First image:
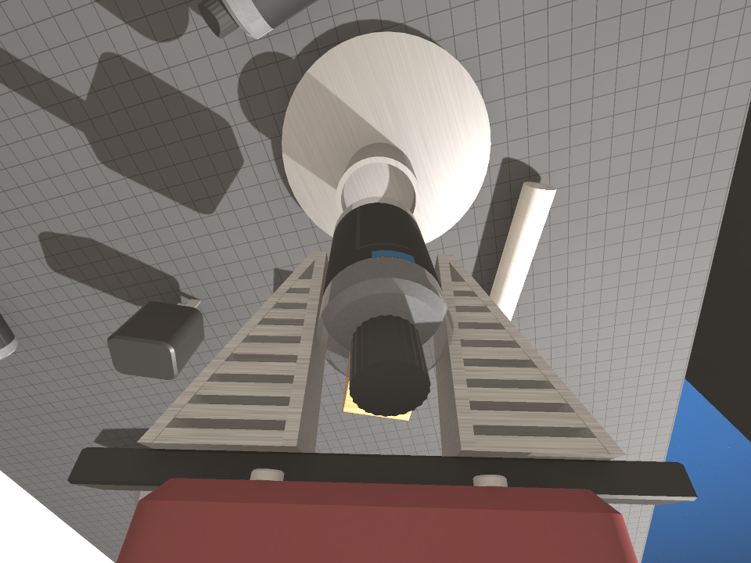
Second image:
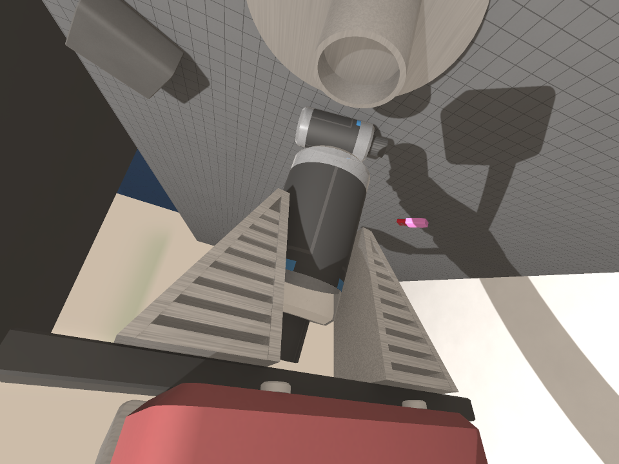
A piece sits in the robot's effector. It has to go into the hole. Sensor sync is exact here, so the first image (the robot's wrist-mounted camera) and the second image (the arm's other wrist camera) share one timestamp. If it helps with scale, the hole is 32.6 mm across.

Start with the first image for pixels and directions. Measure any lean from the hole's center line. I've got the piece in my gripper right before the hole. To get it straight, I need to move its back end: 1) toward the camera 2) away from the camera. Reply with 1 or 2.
1
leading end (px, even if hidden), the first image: (376, 236)
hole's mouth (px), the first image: (378, 201)
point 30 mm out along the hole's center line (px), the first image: (377, 225)
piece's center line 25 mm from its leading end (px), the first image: (379, 273)
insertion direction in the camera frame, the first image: [0.02, -0.48, 0.87]
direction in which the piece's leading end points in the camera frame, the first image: [-0.03, -0.51, 0.86]
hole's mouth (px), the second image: (357, 74)
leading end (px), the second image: (332, 166)
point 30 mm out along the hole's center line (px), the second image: (340, 139)
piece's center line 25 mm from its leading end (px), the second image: (313, 229)
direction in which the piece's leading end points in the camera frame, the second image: [0.28, -0.91, 0.31]
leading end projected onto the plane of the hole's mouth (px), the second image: (356, 75)
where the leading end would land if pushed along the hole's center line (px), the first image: (378, 200)

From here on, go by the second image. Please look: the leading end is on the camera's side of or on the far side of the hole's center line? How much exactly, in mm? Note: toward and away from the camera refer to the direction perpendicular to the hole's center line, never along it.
0.3 mm to the far side
